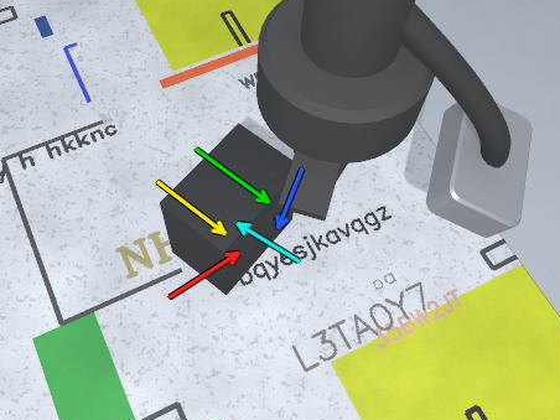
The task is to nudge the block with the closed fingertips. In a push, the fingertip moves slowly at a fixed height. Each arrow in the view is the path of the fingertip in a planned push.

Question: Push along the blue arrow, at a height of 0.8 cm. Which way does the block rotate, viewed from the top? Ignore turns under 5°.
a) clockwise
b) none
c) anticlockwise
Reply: a
